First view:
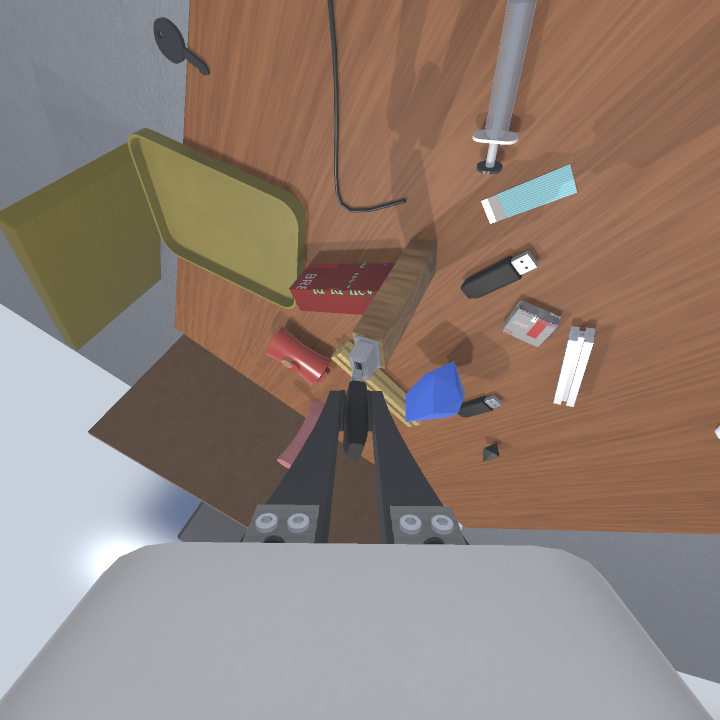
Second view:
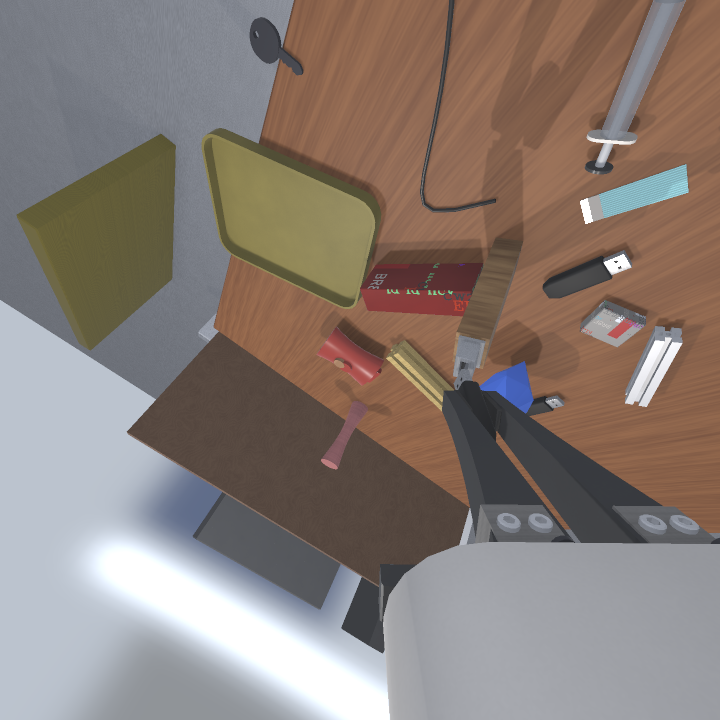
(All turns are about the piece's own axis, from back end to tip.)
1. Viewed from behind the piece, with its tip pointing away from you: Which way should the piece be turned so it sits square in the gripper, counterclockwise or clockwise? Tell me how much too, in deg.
counterclockwise, 12°

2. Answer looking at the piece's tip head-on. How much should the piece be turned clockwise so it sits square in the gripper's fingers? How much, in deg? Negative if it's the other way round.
12

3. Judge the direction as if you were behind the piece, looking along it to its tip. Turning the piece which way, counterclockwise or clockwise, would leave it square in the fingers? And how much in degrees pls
counterclockwise, 12°
